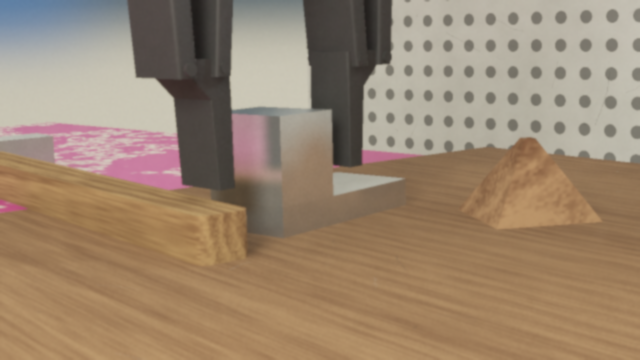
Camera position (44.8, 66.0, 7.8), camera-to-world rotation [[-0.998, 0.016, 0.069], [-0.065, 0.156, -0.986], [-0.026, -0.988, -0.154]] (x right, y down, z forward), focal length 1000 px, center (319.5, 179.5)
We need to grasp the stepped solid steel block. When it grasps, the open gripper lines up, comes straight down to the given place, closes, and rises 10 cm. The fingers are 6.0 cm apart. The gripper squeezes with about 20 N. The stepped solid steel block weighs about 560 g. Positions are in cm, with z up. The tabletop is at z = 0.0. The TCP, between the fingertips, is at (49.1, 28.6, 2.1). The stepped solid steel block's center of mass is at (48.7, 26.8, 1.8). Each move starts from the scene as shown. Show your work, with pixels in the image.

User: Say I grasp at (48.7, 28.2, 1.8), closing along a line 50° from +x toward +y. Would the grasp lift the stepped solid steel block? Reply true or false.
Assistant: Open fingertips: (228, 193) and (341, 173)
Their height above the table: 1.8 cm
Way in: clear.
The fingers overlap it by 2.7 cm from their tips.
Width at the pads: 3.1 cm
Once gripped, the pads press on it head-on.
Weight: about 560 g
Center of mass: (291, 177), 1.4 cm horizontally from the middle of where it's gripped
The pads can hold that.
Answer: true

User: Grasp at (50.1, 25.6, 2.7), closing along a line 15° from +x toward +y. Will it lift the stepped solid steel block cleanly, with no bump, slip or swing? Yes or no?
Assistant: Open fingertips: (185, 154) and (330, 147)
Their height above the table: 2.7 cm
Way in: clear.
The fingers overlap it by 1.8 cm from their tips.
They meet a corner or a slope.
That's too steep for friction to hold.
Answer: No

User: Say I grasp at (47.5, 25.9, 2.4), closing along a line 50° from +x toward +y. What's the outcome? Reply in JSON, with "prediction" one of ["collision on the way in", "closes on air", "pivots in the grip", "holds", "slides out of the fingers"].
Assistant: Open fingertips: (268, 167) and (369, 150)
Their height above the table: 2.4 cm
Way in: a finger hits the stepped solid steel block at (285, 113).
Answer: {"prediction": "collision on the way in"}

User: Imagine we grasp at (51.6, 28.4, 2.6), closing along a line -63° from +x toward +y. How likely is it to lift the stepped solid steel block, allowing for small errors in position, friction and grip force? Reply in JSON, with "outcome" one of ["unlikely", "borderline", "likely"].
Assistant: Open fingertips: (189, 154) and (236, 173)
Their height above the table: 2.6 cm
Way in: clear.
The fingers overlap it by 1.9 cm from their tips.
They meet a corner or a slope.
That's too steep for friction to hold.
Answer: {"outcome": "unlikely"}

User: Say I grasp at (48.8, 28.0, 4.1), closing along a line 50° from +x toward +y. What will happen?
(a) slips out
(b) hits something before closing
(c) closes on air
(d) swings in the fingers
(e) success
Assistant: Open fingertips: (224, 128) and (337, 114)
Their height above the table: 4.1 cm
Way in: clear.
The fingers overlap it by 0.4 cm from their tips.
Width at the pads: 3.1 cm
Once gripped, the pads press on it head-on.
Weight: about 560 g
Center of mass: (291, 177), 1.3 cm horizontally from the middle of where it's gripped
The pads can hold that.
Answer: e

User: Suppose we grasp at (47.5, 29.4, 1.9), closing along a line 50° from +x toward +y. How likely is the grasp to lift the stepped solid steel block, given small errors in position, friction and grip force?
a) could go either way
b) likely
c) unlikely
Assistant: Open fingertips: (257, 195) and (370, 173)
Their height above the table: 1.9 cm
Way in: clear.
The fingers overlap it by 2.6 cm from their tips.
Width at the pads: 3.0 cm
Once gripped, the pads press on it head-on.
Weight: about 560 g
Center of mass: (291, 177), 2.2 cm horizontally from the middle of where it's gripped
The pads can hold that.
Answer: b
